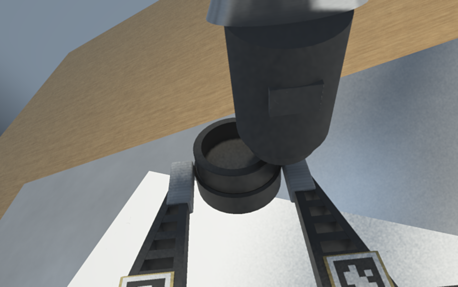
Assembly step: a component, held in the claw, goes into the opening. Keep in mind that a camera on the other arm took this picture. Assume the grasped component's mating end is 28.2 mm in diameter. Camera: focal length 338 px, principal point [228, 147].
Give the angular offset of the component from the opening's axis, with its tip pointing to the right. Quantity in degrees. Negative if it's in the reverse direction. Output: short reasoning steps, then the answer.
Tip at [281, 137]
50 mm back along its center line: [285, 26]
If it were straight, that would be at [284, 11]
The difference has a component of 0.8 px to the left
At about 3.53 px/mm, that's 0.8 / 3.53 = 0.2 mm
Its back end leans asin(0.2 / 50) = 0° that way
=> 0

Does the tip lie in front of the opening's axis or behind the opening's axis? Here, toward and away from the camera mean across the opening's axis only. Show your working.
Tip at [281, 137], opening at [235, 143]
Gap along the axis ≈ 5.1 mm
Pushed straight in, it lands at [281, 146]
Its miss has a component of 4.9 px toward the viewer
Scale that way ≈ 1.68 px/mm
Offset = 4.9 / 1.68 = 2.9 mm
=> In front

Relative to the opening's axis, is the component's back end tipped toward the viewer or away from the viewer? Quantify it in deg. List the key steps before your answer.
If it were straight, the component would be seen about 48° from end-on
It's seen about 38° from end-on
Its back end leans 48 - 38 = 10° toward the viewer, so its tip points away from the viewer
=> 10 degrees toward

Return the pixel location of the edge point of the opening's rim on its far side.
[235, 121]

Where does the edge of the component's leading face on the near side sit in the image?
[284, 165]

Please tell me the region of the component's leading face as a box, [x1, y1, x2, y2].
[247, 112, 316, 165]

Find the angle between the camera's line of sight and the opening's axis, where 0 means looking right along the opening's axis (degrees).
47

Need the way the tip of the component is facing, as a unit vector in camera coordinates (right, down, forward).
[0.10, 0.59, 0.80]
